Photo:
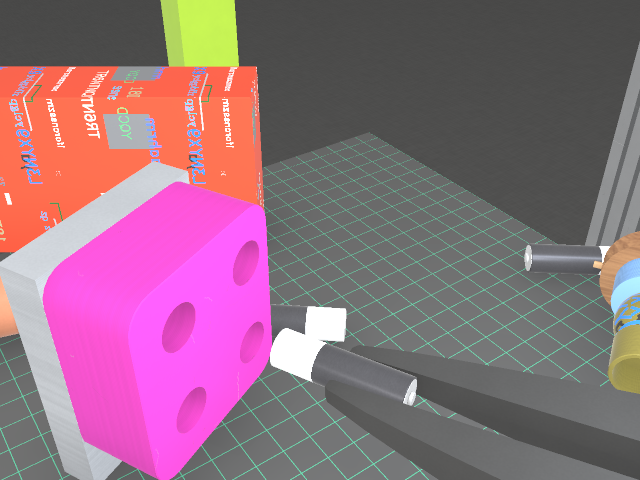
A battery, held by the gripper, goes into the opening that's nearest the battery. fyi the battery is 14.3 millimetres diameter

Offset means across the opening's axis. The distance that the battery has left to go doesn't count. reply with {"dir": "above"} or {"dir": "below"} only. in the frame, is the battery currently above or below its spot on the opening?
{"dir": "above"}
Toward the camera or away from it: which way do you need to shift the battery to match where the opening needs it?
Toward
